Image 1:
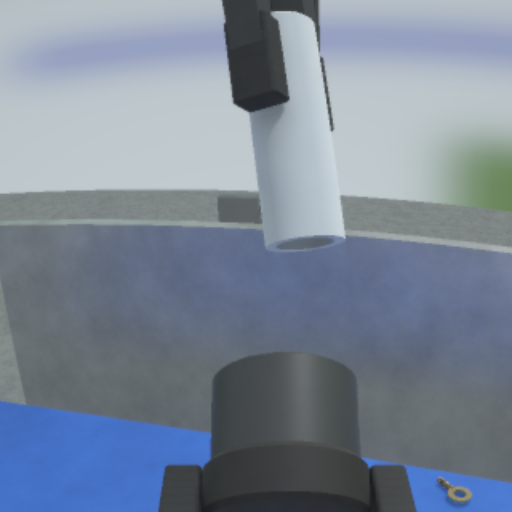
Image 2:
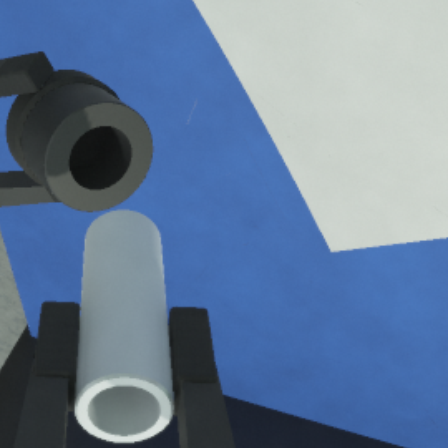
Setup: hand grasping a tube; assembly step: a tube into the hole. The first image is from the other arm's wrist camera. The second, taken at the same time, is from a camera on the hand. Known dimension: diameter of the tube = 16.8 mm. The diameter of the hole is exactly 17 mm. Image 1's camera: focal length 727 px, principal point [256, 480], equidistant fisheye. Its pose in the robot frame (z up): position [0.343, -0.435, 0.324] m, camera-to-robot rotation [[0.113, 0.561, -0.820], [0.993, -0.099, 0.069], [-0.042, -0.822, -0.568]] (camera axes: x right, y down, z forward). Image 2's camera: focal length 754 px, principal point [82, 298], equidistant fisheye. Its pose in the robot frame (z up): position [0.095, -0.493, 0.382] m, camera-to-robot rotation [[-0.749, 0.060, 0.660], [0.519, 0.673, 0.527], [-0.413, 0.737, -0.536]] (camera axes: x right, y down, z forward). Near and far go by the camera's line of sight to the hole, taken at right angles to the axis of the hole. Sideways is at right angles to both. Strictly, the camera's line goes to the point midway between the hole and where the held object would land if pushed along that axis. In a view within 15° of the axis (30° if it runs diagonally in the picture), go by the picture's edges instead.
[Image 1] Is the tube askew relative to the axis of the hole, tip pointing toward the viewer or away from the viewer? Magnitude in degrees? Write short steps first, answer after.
Tip at [305, 243]
30 mm back along its center line: [288, 111]
If it were straight, that would be at [300, 140]
The difference has a component of 37.9 px toward the viewer
At about 3.05 px/mm, that's 37.9 / 3.05 = 12.4 mm
Its back end leans asin(12.4 / 30) = 24° that way, so its tip points away from the viewer
Answer: away, 24°
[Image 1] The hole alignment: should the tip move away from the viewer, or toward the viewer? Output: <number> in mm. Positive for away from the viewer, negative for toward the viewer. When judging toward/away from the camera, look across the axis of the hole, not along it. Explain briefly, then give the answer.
Image 1: tip at [305, 243], hole at [284, 383]
Image 2: tip at [122, 242], hole at [100, 158]
Let g be the gap along the axis, d the offset away from image 1's camera, and s the offset to the right in image 1
s ≈ 5.1 mm
In image 1 it looks 29.2 mm out along the axis: 0.91 g - 0.41 d + 0.01 s = 29.2
In image 2 it looks 11.0 mm across the axis (down is positive): -0.94 d + 0.35 s = 11.0
Solving: g = 27.6 mm, d = -9.8 mm
Answer: 9.8
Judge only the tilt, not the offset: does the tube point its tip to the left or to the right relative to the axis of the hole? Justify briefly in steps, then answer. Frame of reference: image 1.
Tip at [305, 243]
30 mm back along its center line: [288, 111]
If it were straight, that would be at [300, 140]
The difference has a component of 11.9 px to the left
At about 4.52 px/mm, that's 11.9 / 4.52 = 2.6 mm
Its back end leans asin(2.6 / 30) = 5° that way, so its tip points to the right
Answer: right
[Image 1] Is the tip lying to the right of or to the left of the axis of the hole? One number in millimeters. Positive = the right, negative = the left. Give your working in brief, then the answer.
Tip at [305, 243], hole at [284, 383]
Gap along the axis ≈ 27.6 mm
Pushed straight in, it lands at [309, 361]
Its miss has a component of 25.8 px to the right
Scale that way ≈ 5.06 px/mm
Offset = 25.8 / 5.06 = 5.1 mm
Answer: 5.1
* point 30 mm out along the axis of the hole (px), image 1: [282, 261]
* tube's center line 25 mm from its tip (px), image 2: [123, 313]
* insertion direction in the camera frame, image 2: [-0.38, -0.49, 0.78]
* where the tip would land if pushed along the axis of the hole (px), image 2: [76, 194]
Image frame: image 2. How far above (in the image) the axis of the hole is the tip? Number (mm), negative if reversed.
-10.9
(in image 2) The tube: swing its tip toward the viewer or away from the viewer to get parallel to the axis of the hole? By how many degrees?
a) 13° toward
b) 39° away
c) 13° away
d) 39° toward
a
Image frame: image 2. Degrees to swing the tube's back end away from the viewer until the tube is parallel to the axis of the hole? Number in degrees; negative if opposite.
13
